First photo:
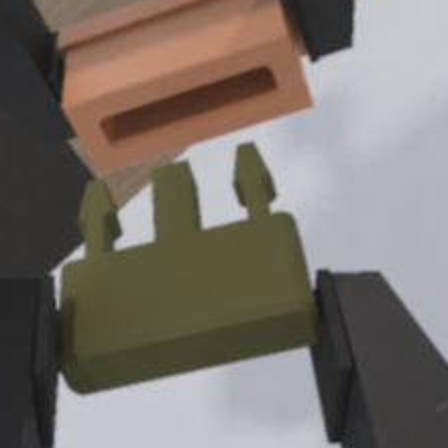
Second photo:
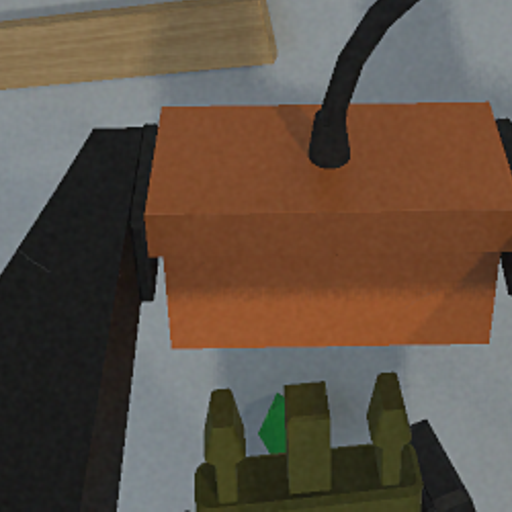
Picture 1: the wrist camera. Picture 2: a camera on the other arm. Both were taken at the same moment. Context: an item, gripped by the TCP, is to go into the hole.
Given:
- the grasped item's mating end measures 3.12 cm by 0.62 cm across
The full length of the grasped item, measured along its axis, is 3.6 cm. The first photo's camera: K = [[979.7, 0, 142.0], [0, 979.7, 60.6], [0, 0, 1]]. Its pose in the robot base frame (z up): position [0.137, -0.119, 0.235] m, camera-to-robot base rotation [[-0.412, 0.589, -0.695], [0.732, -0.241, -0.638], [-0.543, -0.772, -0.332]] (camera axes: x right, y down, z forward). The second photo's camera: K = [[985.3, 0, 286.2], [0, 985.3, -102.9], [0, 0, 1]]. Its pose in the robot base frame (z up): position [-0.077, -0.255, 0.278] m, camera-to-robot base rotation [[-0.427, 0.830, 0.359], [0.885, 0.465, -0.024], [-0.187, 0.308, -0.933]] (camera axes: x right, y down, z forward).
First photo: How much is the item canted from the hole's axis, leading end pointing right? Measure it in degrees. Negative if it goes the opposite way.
-0.6
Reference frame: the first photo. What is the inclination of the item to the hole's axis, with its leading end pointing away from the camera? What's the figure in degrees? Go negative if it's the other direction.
0.2
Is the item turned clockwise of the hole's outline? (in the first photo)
Yes.
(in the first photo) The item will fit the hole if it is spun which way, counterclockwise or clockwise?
counterclockwise
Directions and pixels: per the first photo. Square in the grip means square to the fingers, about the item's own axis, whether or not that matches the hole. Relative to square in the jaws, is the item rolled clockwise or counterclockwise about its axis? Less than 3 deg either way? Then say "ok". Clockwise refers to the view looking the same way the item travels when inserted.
Counterclockwise
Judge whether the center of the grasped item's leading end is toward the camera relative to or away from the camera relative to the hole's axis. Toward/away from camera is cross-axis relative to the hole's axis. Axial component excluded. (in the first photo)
Toward
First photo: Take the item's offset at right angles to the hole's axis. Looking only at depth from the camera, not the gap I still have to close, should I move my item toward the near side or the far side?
Toward the far side.
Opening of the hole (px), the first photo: [188, 108]
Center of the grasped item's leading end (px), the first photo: [174, 175]
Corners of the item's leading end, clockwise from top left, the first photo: [86, 182], [254, 140], [263, 169], [97, 209]
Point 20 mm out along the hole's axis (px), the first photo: [195, 180]
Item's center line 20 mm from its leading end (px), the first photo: [181, 264]
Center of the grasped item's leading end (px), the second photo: [306, 399]
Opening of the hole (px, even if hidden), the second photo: [327, 296]
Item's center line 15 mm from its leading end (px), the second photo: [307, 463]
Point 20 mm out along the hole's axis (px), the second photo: [325, 390]
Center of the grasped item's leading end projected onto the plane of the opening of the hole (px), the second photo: [306, 307]
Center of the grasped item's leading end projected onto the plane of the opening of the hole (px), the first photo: [169, 105]
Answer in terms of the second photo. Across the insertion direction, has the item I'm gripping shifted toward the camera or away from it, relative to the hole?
It has shifted toward the camera.
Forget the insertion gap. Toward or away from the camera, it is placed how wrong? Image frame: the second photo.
Too much toward the camera
